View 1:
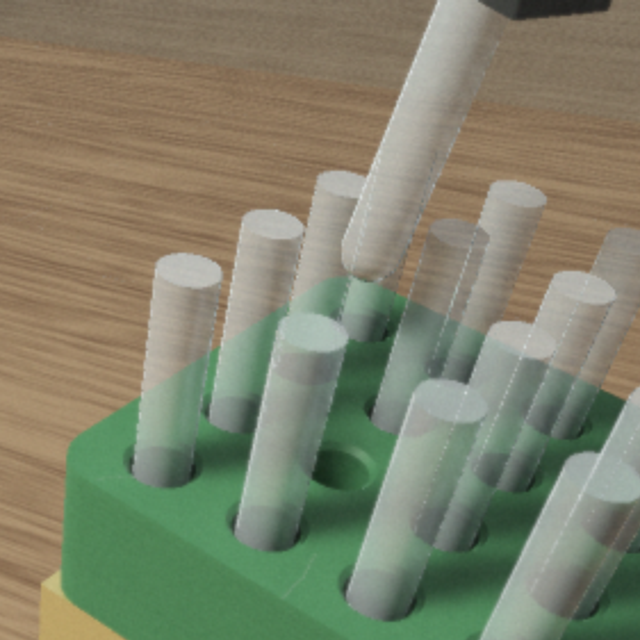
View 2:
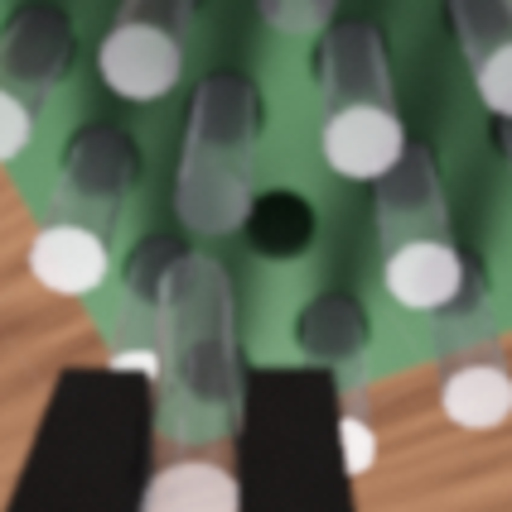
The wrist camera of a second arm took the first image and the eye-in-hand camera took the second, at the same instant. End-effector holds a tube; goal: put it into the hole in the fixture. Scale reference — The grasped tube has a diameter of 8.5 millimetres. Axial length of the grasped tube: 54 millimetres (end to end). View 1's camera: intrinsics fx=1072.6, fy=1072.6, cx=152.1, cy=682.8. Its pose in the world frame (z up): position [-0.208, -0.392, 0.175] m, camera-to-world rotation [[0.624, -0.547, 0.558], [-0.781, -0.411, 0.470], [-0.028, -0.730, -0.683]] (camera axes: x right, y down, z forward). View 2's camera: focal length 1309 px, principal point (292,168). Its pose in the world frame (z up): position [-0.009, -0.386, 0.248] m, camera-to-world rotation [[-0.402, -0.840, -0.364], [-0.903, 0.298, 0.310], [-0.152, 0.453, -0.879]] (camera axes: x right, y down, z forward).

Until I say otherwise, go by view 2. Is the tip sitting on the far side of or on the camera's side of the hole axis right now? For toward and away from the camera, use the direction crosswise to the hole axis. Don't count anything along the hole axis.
Camera's side
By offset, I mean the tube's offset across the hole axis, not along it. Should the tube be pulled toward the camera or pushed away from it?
pushed
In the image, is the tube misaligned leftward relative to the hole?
Yes
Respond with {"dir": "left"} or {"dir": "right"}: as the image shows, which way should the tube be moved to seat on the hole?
{"dir": "right"}
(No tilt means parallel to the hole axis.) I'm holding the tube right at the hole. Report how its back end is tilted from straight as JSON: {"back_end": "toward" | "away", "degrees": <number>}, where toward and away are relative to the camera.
{"back_end": "toward", "degrees": 8}
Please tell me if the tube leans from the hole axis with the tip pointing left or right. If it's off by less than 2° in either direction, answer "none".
Left
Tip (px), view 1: (360,277)
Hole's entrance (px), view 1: (338,465)
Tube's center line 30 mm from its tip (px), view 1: (457,47)
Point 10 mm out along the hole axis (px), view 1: (354,409)
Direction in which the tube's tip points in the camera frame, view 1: [-0.24, 0.63, 0.74]
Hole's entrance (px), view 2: (280,223)
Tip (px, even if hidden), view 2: (195,278)
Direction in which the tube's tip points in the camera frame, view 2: [-0.07, -0.28, 0.96]
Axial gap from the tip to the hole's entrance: 24.0 mm
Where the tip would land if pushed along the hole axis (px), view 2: (206,198)
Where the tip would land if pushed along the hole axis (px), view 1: (322,420)
